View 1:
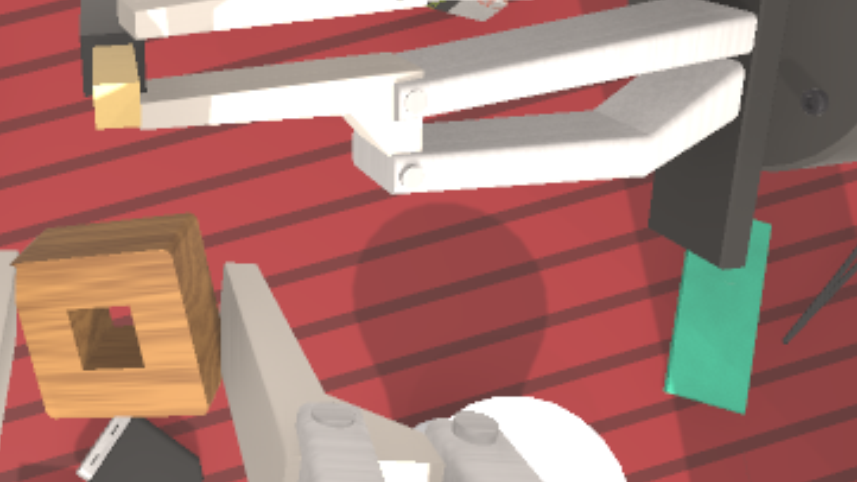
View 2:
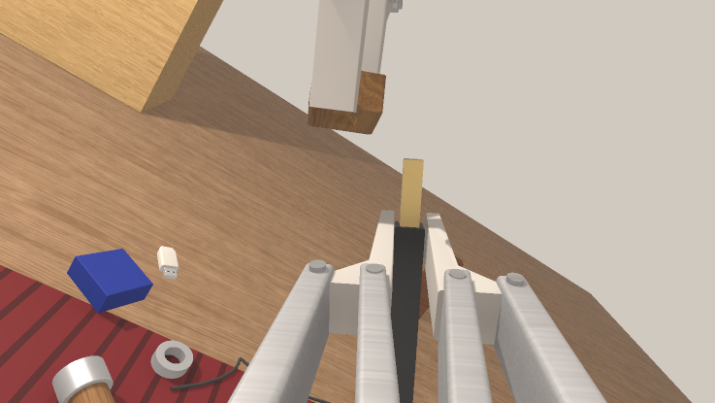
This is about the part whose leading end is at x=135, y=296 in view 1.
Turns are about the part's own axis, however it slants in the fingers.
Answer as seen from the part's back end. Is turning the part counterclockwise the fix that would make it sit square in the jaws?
No
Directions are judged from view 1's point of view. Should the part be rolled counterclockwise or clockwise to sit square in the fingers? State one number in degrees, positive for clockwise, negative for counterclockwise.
18
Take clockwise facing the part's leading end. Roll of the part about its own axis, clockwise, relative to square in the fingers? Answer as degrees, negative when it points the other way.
18
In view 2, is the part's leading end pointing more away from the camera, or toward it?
Toward
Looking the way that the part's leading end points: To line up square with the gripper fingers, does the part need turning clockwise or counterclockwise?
Clockwise
